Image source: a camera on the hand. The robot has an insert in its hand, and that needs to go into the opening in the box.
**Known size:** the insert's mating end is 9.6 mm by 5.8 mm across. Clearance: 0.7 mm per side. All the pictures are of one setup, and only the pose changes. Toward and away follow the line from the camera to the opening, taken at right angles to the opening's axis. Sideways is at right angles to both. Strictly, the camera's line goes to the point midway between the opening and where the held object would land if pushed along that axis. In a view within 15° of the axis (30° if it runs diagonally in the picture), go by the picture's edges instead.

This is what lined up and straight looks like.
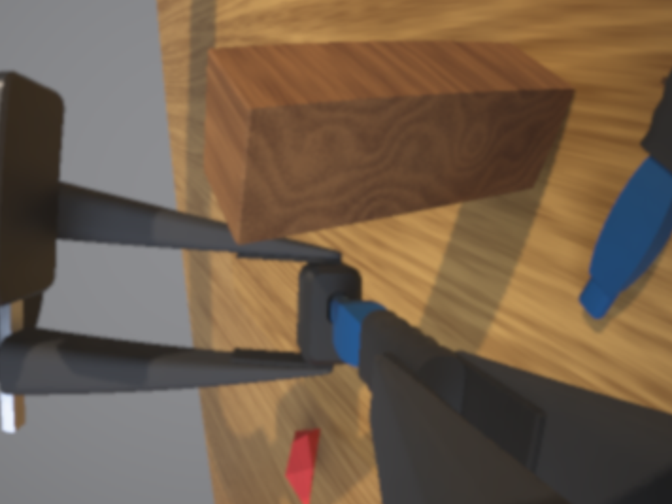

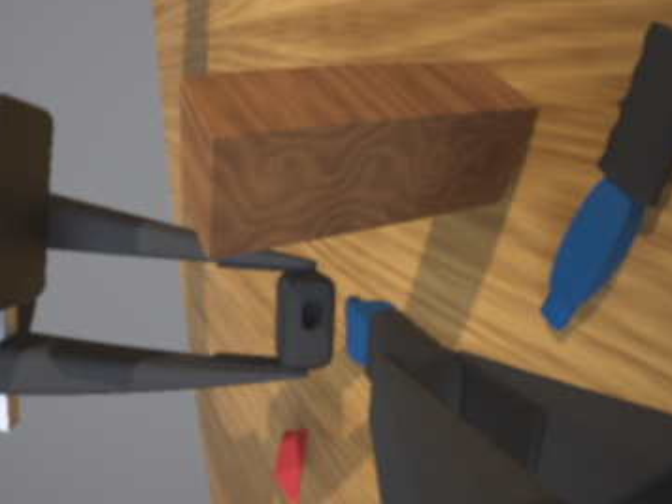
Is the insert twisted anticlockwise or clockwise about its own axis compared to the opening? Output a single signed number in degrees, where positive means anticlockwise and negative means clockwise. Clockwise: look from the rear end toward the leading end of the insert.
0
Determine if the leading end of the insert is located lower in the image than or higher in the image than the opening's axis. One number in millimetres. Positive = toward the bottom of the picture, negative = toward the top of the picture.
-4.2
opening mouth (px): [312, 315]
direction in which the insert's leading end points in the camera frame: [0.07, 0.00, 1.00]

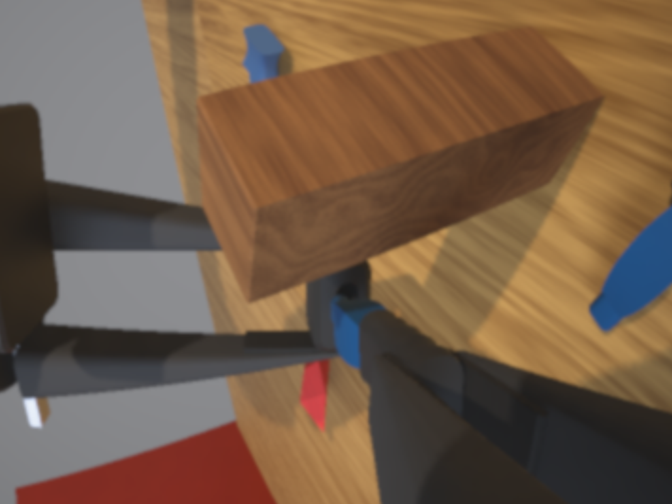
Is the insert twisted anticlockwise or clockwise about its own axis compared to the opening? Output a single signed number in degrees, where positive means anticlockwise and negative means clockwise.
0
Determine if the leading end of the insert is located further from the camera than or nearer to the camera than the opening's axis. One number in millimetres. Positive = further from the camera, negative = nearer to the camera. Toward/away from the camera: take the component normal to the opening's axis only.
0.7
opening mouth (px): [347, 299]
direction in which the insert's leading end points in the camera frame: [0.01, 0.00, 1.00]
